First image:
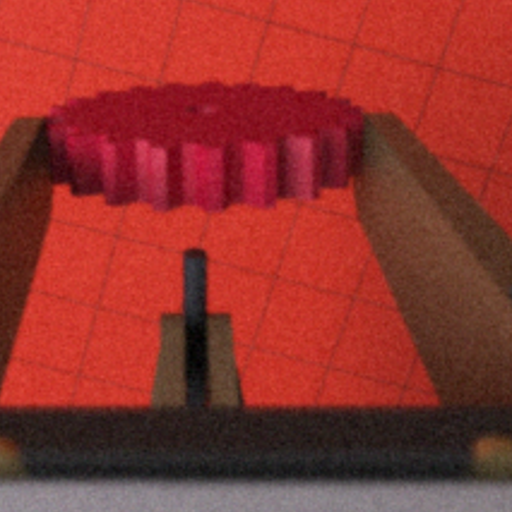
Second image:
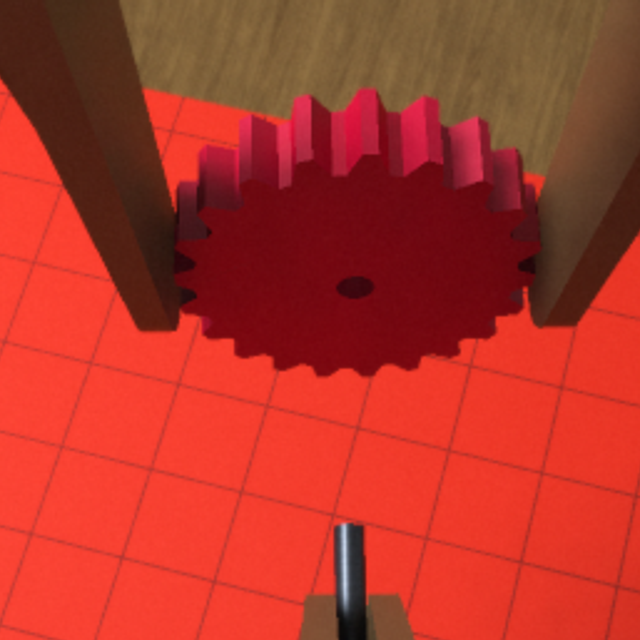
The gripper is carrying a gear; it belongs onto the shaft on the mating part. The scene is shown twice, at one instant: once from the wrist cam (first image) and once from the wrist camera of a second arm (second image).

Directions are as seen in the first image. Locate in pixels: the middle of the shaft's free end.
(195, 253)
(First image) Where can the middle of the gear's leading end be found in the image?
(202, 163)
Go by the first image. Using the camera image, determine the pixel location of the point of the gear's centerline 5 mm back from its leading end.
(202, 133)
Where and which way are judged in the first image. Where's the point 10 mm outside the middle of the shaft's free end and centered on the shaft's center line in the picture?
(195, 207)
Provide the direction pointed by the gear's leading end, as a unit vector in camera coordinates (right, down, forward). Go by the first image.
[0.03, 0.97, 0.23]
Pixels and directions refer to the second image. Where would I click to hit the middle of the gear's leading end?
(355, 287)
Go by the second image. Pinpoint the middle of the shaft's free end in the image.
(349, 527)
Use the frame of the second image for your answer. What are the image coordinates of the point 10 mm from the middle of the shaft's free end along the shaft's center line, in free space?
(348, 467)
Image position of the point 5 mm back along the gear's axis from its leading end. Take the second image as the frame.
(354, 257)
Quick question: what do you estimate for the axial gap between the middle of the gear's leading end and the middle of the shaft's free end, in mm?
28.8 mm
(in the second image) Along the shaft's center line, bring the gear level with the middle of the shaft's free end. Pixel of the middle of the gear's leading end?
(359, 484)
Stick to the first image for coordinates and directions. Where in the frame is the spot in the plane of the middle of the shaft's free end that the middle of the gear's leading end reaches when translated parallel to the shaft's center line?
(202, 315)
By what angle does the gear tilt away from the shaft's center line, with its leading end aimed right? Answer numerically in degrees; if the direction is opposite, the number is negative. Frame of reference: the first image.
1
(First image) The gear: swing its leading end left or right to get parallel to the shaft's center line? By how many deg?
left, 1°
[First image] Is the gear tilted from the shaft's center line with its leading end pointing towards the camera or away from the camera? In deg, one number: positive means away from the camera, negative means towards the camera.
-6
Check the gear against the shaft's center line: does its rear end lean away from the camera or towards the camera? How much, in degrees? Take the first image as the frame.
away, 6°
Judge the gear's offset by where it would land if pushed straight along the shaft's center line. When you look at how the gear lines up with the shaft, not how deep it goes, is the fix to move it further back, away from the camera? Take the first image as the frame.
Yes
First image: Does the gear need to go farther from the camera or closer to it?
Farther from the camera, by 24.1 mm.
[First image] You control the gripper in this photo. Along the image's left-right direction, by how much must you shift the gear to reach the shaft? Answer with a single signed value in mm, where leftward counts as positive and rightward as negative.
+1.4 mm
